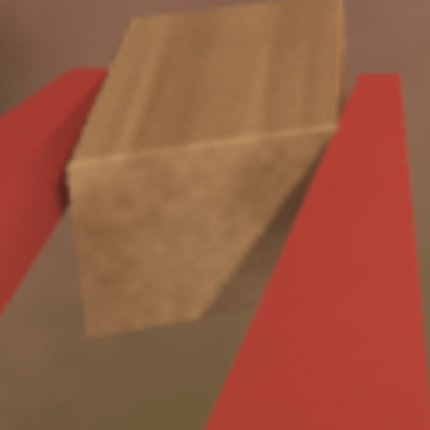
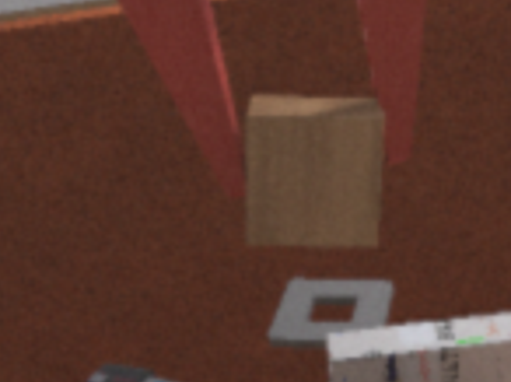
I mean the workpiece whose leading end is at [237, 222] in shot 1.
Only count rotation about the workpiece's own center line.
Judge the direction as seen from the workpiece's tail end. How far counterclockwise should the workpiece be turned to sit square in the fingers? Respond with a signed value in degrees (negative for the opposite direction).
-13
